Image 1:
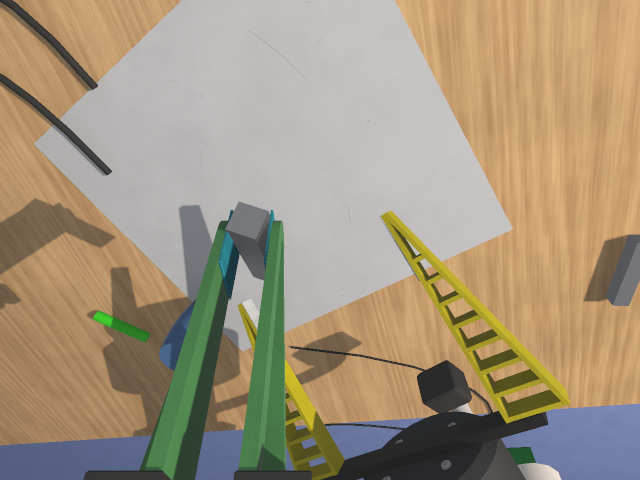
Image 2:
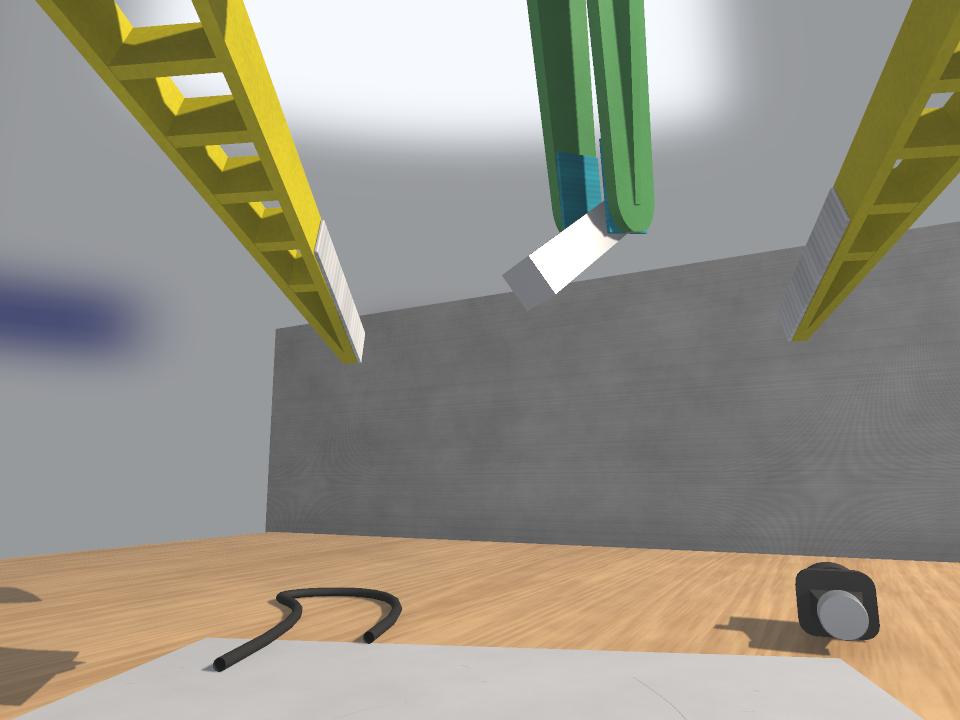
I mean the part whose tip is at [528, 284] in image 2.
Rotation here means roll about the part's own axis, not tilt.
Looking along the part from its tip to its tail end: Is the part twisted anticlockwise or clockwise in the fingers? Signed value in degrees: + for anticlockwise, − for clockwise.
19.7

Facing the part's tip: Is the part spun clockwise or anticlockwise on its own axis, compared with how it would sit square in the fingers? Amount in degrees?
19.7° anticlockwise
